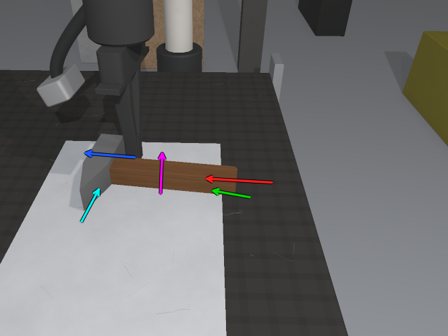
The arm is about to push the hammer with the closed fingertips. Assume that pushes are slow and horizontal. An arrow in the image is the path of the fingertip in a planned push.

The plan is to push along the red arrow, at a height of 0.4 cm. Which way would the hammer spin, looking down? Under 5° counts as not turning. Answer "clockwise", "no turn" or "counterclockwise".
no turn
